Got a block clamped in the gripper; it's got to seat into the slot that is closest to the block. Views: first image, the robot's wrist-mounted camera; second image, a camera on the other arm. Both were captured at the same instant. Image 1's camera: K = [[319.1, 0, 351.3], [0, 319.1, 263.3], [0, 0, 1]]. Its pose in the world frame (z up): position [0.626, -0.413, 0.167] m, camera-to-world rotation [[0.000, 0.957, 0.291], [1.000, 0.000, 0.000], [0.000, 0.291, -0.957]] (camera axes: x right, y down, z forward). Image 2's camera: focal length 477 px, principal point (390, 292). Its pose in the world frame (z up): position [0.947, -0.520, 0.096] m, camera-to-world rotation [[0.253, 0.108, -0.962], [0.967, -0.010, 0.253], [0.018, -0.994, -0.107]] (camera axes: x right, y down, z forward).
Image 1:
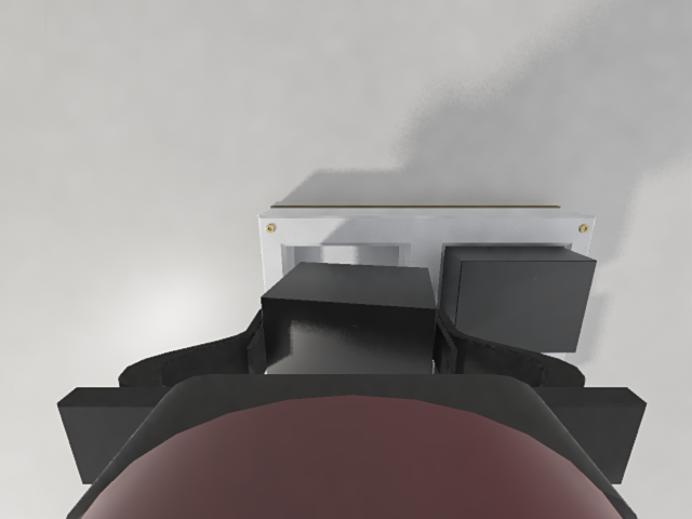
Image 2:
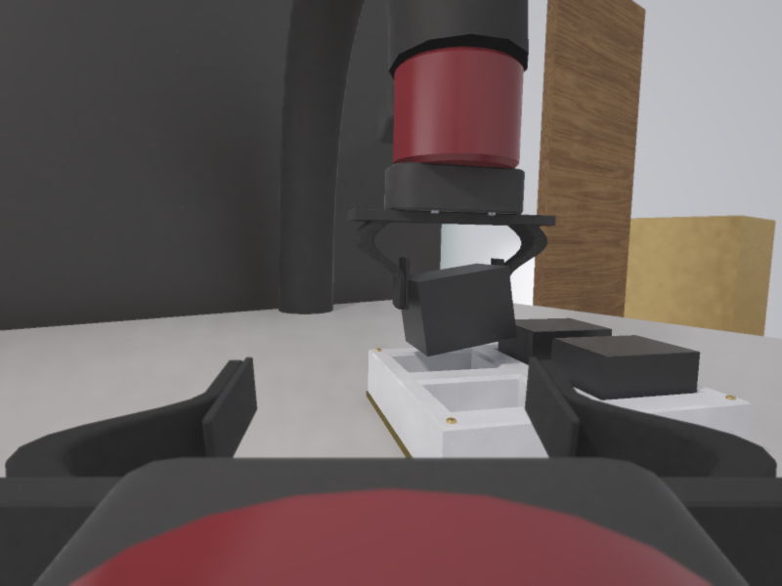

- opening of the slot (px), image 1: (346, 291)
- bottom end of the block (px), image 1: (362, 310)
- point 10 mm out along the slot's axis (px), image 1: (345, 299)
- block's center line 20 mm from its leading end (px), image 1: (355, 331)
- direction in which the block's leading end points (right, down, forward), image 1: [0.16, -0.28, 0.95]
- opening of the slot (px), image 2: (444, 359)
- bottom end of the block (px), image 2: (458, 339)
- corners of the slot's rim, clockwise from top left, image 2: (390, 353), (471, 349), (502, 366), (410, 371)
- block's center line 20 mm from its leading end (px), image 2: (454, 307)
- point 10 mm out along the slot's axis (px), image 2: (444, 343)
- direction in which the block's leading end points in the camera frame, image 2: [0.14, 0.98, 0.14]
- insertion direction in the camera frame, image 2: [-0.02, 0.99, 0.11]
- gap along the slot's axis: 12.7 mm
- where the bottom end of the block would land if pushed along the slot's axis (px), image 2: (457, 360)
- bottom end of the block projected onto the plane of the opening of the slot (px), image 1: (361, 298)

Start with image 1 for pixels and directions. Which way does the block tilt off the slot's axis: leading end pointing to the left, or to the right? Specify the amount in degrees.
9° right

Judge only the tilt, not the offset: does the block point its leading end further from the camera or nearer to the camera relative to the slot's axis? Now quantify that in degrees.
1° further

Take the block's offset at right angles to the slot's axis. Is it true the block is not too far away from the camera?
No

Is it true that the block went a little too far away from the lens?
Yes

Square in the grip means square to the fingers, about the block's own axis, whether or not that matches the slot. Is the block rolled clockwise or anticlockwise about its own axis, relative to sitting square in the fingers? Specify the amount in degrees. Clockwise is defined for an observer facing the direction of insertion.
0°

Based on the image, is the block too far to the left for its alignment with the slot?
No

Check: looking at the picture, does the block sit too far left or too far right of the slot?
Too far right

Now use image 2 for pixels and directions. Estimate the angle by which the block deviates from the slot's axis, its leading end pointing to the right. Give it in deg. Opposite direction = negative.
+9

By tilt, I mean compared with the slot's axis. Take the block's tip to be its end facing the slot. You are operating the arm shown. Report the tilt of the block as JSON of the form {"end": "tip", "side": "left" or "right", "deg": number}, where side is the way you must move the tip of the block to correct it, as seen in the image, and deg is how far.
{"end": "tip", "side": "left", "deg": 9}
